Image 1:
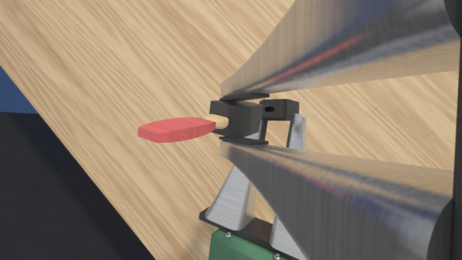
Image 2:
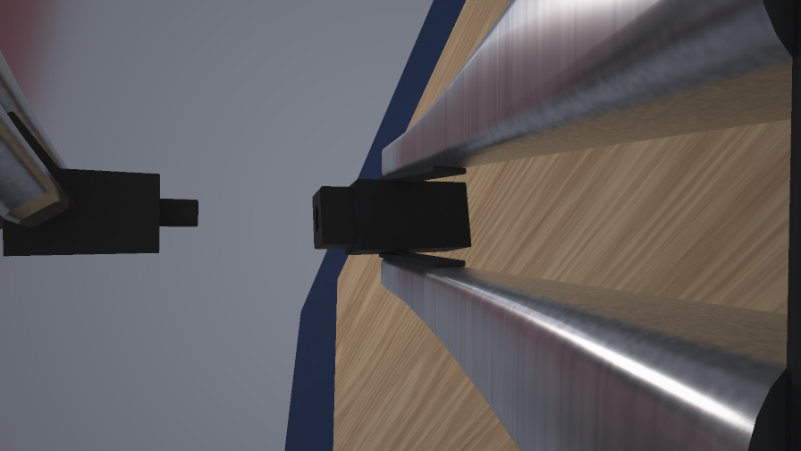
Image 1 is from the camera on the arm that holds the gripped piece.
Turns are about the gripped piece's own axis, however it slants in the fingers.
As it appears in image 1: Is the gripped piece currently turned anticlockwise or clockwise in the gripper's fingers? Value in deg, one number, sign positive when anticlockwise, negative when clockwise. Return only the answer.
-12
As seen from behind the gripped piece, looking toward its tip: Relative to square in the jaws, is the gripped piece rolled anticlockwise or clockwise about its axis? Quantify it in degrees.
clockwise, 12°
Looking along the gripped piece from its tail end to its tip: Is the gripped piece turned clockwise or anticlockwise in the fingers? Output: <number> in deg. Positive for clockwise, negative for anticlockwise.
12
